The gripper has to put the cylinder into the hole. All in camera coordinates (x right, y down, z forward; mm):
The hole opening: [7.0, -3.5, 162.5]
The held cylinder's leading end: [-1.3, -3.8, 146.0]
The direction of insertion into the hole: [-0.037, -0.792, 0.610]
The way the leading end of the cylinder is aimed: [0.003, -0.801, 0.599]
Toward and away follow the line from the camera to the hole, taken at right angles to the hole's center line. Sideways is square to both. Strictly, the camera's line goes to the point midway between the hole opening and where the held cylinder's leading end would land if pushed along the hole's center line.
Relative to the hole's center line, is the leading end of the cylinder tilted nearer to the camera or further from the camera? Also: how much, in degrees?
1° nearer

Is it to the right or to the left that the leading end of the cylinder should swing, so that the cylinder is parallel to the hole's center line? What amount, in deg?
2° left

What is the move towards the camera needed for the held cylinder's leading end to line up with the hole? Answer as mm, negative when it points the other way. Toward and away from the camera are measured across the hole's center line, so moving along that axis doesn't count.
-13.6

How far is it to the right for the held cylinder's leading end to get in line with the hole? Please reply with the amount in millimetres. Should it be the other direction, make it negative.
7.9
